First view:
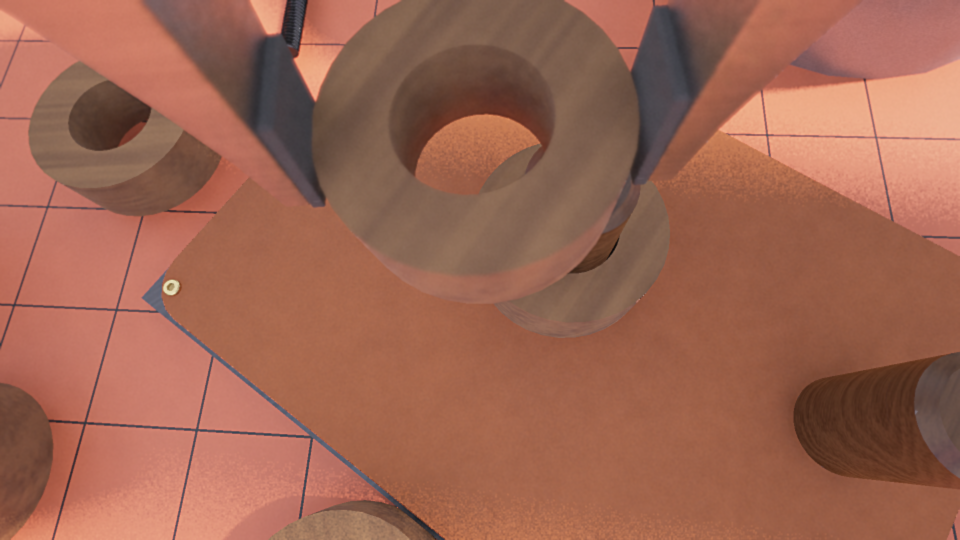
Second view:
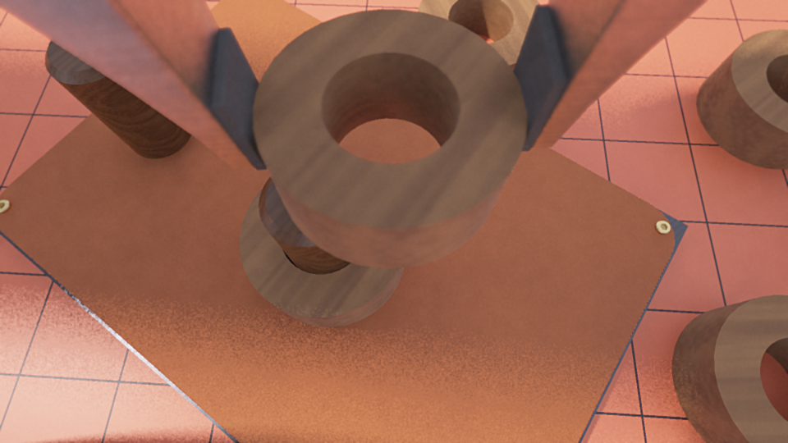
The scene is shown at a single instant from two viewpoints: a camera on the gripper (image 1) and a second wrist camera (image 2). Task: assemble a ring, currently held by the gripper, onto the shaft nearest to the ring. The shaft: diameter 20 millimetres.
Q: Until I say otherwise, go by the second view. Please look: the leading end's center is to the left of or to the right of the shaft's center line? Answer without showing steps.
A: Right

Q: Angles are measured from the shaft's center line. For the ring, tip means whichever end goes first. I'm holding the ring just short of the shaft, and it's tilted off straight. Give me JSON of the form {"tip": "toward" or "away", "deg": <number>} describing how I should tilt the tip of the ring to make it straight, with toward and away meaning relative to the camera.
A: {"tip": "away", "deg": 2}

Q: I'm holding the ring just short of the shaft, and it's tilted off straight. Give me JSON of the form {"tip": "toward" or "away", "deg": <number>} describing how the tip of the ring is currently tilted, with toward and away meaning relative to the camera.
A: {"tip": "toward", "deg": 2}
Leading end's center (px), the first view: (481, 174)
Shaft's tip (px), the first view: (583, 176)
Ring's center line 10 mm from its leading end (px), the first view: (475, 143)
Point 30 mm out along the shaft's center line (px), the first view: (619, 52)
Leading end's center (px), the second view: (389, 164)
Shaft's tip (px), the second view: (305, 196)
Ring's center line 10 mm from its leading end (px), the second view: (390, 131)
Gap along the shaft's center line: 7.4 mm
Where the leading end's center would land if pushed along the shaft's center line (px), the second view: (390, 182)
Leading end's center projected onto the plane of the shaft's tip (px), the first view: (483, 195)

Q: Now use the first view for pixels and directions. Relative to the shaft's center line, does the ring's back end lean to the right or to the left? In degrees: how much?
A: 1° left
